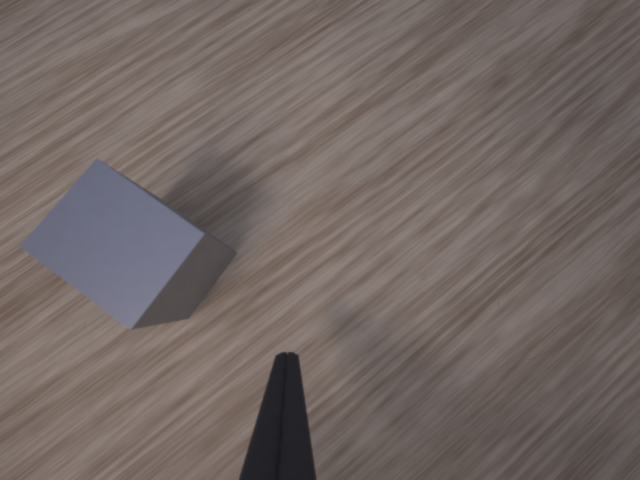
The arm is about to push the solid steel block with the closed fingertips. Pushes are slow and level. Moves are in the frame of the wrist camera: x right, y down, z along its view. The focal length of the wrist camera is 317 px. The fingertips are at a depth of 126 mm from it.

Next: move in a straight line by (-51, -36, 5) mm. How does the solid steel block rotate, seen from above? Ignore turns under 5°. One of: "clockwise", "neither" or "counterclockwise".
neither

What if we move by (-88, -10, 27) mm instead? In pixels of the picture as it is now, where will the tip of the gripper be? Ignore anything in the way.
(112, 317)

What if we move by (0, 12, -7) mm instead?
(286, 397)

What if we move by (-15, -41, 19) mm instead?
(259, 253)
